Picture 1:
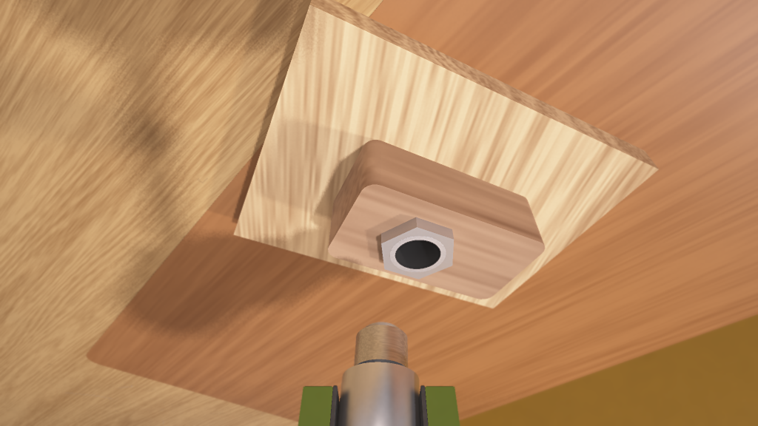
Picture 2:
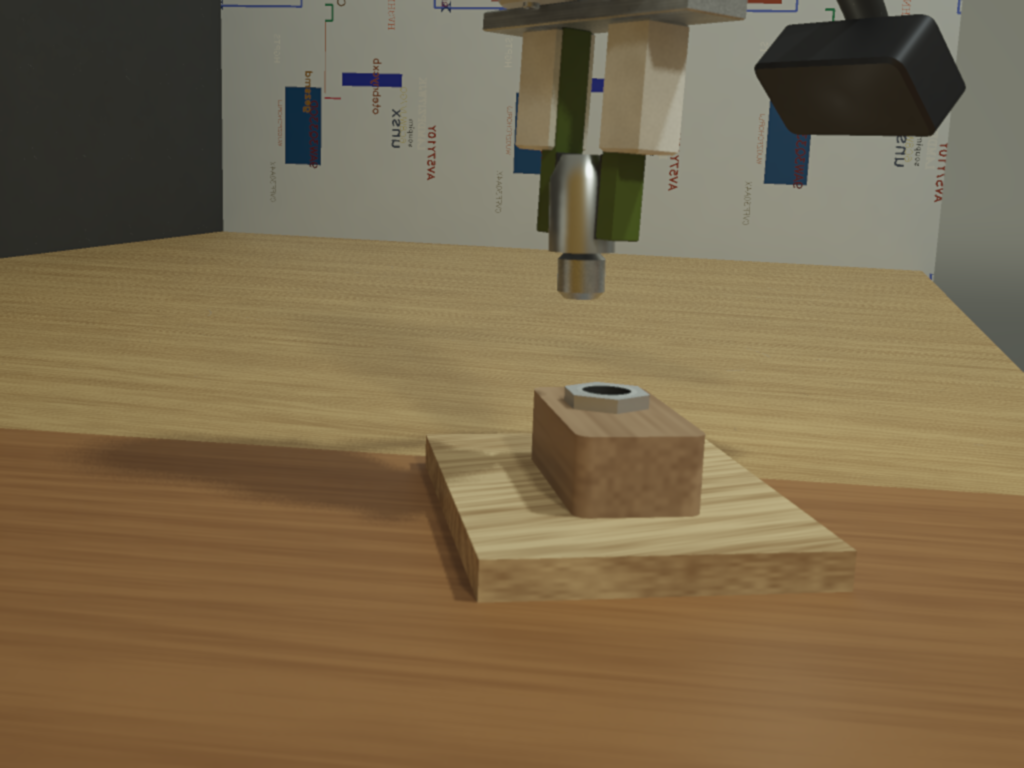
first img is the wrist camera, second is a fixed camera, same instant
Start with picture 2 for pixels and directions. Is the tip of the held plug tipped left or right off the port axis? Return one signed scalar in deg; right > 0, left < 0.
+1.2
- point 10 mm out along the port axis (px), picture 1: (420, 279)
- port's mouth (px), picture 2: (606, 390)
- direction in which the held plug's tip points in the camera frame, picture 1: [0.03, -0.70, 0.71]
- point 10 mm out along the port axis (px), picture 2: (608, 357)
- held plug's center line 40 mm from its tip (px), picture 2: (584, 163)
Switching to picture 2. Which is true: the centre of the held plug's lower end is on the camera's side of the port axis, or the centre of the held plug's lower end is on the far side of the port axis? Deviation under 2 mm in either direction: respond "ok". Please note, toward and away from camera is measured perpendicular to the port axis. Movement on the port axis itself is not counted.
far side
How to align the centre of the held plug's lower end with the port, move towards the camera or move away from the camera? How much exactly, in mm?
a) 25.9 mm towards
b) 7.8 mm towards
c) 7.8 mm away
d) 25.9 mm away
b
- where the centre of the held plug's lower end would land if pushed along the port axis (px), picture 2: (576, 383)
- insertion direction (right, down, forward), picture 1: [0.00, -0.70, 0.71]
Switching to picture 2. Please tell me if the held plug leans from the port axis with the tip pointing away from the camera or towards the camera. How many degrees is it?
towards, 1.4 degrees
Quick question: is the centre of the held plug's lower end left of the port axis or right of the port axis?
left
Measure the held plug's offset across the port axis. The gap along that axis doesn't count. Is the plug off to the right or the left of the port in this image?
The left
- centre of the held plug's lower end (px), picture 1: (382, 331)
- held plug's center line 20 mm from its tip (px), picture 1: (379, 403)
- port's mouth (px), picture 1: (417, 254)
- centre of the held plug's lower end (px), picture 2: (580, 298)
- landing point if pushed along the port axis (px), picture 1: (381, 259)
